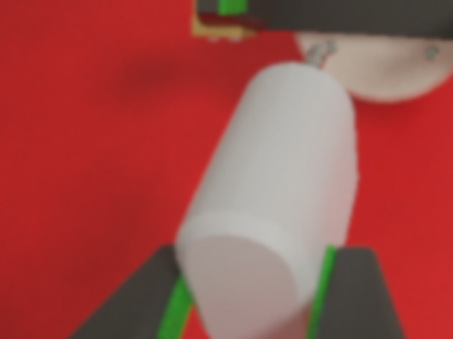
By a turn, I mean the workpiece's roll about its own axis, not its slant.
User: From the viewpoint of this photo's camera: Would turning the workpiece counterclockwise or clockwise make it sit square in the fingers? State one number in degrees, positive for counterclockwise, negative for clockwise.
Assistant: 5
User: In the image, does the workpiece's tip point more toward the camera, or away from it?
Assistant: Away
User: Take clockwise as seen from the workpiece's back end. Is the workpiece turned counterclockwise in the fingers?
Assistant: No
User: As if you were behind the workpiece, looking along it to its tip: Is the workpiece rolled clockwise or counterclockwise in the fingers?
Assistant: Clockwise
